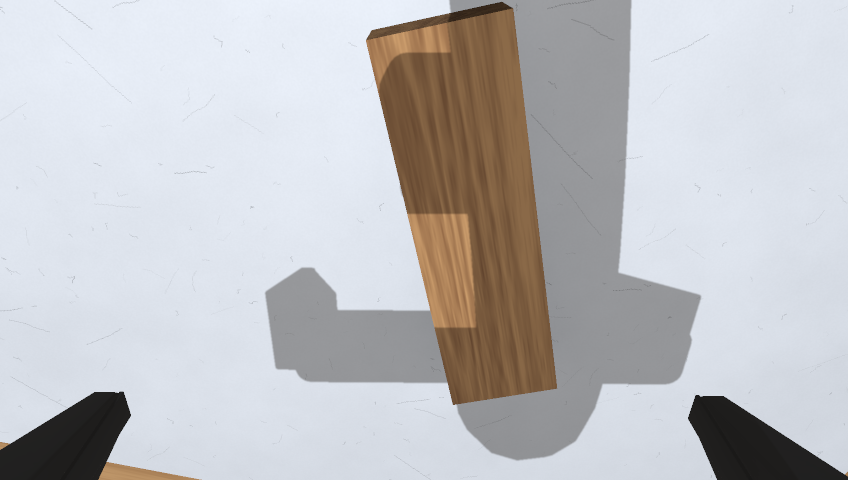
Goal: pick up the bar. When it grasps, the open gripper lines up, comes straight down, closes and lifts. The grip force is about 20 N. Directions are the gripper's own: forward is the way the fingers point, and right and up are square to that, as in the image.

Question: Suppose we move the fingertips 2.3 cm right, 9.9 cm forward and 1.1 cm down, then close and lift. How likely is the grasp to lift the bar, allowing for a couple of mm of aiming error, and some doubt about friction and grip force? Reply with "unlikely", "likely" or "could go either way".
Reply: likely
